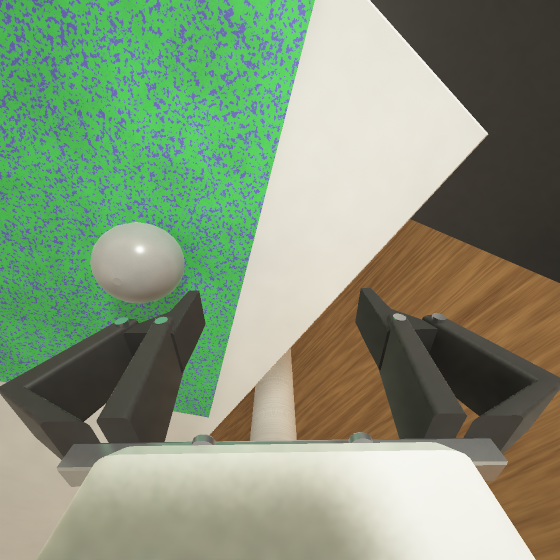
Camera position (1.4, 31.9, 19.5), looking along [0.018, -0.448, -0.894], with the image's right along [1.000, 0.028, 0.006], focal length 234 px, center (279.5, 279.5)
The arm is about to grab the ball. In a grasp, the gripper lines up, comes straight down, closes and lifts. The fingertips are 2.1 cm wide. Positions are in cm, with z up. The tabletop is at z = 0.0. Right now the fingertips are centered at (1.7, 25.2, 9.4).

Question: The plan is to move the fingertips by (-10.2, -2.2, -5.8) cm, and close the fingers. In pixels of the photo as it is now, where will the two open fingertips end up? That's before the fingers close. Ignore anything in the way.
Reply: (95, 287) and (198, 286)

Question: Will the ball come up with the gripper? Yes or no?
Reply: Yes
